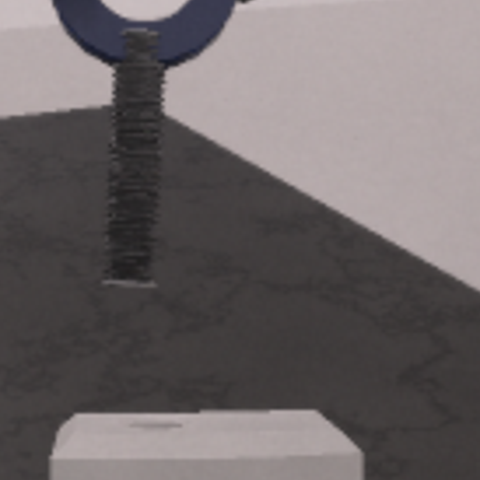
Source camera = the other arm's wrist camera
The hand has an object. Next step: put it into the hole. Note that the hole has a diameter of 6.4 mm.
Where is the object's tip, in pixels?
[128, 286]
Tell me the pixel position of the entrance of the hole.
[155, 422]
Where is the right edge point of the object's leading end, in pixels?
[156, 287]
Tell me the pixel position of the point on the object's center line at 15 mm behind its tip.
[135, 145]
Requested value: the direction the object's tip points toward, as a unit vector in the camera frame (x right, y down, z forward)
[-0.05, 0.97, -0.25]
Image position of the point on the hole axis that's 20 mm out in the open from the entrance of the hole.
[156, 237]
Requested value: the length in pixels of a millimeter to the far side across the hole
1.7
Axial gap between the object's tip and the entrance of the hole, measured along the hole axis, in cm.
1.49 cm
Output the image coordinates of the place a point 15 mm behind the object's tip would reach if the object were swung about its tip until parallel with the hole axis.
[129, 144]
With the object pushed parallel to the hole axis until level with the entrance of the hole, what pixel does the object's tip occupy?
[127, 424]
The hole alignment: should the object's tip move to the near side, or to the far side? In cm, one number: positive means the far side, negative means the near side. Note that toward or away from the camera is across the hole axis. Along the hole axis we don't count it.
0.13
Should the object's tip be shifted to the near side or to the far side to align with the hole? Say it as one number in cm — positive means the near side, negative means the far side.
-0.13
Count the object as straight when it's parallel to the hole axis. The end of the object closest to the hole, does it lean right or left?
It leans left.
